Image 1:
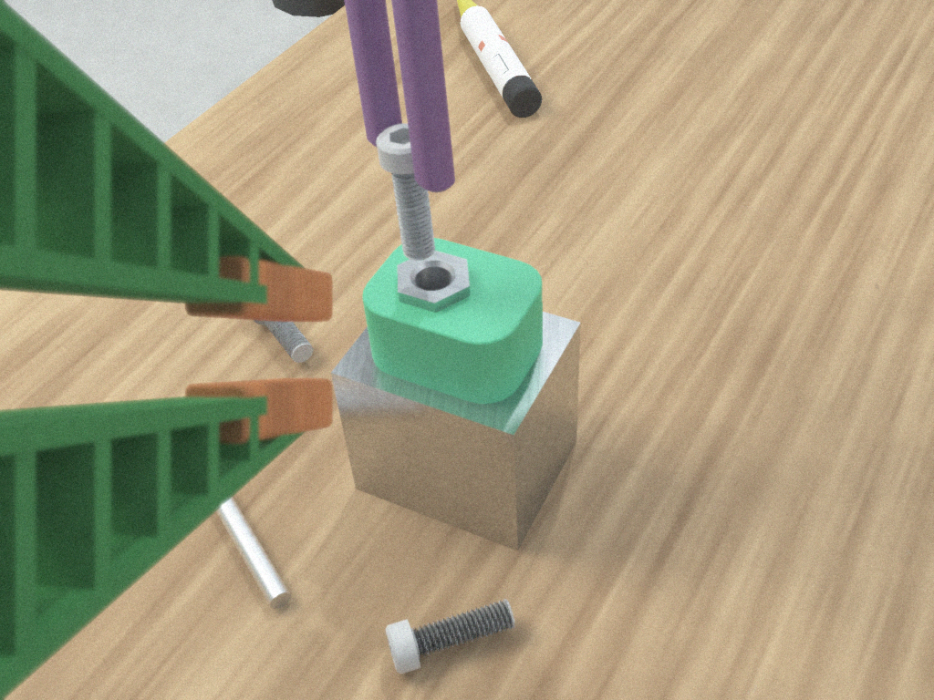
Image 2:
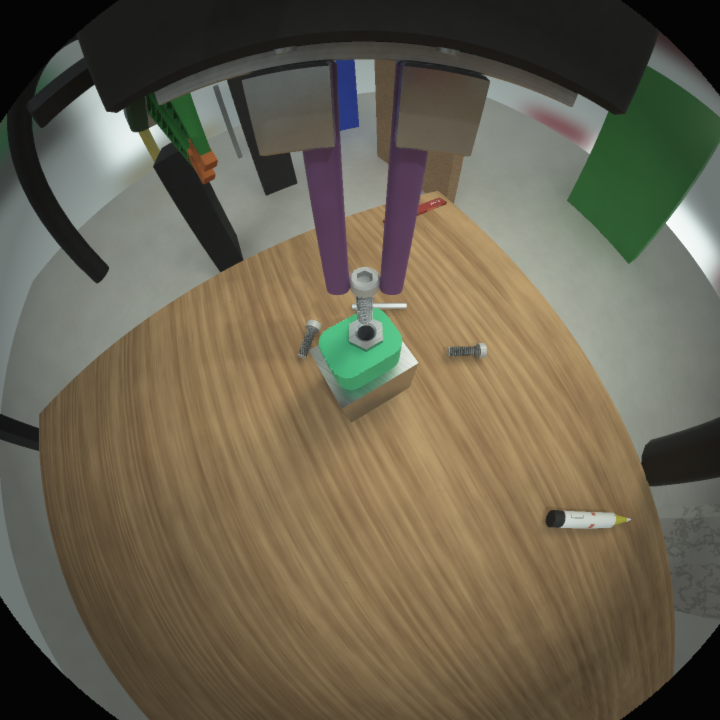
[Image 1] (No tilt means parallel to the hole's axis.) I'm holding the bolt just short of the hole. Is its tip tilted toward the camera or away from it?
Toward the camera.

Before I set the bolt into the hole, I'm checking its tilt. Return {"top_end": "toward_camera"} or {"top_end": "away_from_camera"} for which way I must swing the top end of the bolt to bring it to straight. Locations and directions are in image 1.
{"top_end": "toward_camera"}

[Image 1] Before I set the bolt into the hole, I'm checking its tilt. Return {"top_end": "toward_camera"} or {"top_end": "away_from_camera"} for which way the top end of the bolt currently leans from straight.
{"top_end": "away_from_camera"}

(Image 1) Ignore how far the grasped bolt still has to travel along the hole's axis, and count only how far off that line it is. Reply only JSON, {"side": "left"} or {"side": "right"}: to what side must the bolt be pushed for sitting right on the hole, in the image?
{"side": "right"}

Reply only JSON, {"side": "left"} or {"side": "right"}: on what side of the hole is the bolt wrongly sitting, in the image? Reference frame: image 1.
{"side": "left"}

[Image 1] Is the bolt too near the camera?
Yes

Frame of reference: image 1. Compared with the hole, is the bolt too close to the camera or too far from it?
Too close
